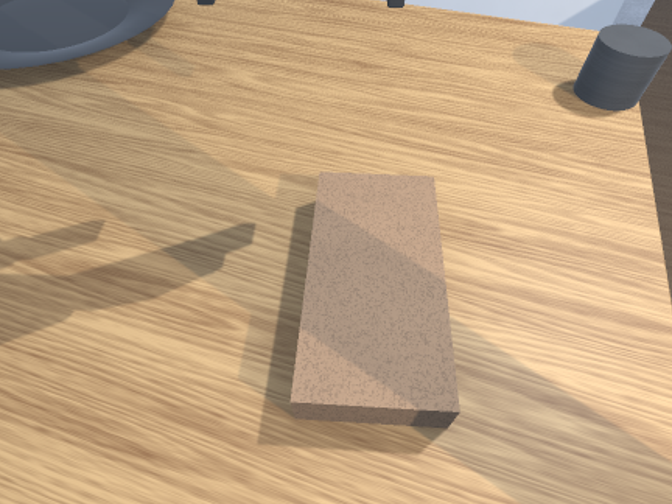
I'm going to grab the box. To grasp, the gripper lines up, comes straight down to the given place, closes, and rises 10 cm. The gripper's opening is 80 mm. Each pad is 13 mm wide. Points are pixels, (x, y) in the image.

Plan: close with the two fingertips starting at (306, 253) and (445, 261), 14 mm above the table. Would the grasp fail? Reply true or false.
false
